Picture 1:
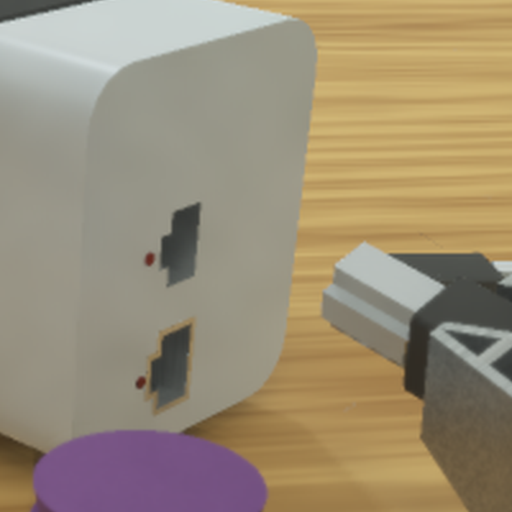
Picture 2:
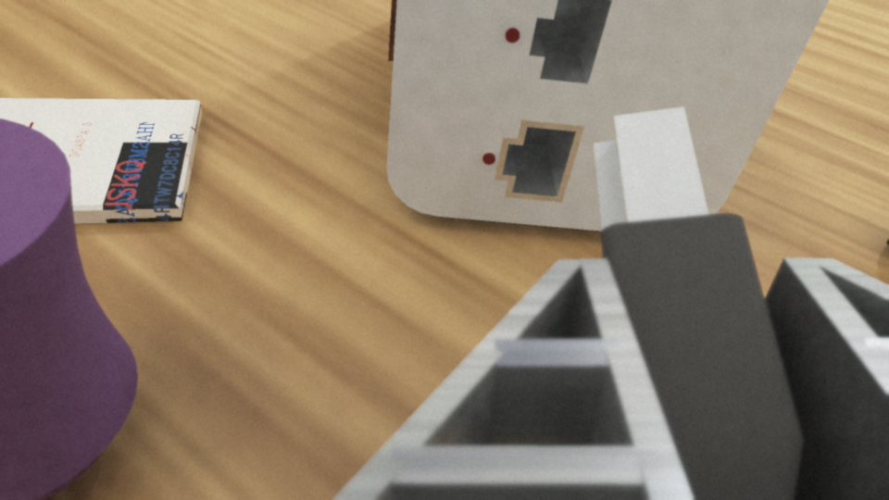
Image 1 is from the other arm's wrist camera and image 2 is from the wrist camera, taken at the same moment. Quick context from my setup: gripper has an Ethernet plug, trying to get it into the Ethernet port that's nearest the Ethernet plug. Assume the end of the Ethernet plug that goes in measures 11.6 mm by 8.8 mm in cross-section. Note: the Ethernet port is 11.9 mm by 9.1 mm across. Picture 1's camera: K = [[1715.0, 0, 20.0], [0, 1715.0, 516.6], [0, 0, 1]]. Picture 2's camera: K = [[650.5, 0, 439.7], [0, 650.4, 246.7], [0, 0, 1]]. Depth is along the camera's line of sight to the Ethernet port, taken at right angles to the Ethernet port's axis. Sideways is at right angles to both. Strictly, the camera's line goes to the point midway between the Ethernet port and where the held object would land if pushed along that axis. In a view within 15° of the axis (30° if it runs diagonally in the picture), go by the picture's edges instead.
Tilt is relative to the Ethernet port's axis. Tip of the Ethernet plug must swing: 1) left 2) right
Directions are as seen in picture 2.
1
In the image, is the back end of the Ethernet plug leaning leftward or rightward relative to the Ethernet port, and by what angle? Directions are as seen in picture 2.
Leftward, 7.8°
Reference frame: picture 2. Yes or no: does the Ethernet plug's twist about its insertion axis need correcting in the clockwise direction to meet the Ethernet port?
Yes
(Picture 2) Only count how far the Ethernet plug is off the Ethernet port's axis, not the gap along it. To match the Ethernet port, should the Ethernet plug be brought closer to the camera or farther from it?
Closer
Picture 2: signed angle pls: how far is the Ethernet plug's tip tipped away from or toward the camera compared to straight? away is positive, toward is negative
-7.0°
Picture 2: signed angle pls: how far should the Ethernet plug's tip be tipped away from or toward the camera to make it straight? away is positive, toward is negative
+7.0°
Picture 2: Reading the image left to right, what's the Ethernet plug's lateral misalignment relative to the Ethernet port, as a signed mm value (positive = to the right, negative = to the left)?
+3.6 mm
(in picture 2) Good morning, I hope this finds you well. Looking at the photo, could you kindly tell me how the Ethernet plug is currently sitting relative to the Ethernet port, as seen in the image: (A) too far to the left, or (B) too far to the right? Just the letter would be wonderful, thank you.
B
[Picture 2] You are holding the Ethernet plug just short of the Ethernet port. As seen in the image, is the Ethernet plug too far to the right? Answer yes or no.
Yes
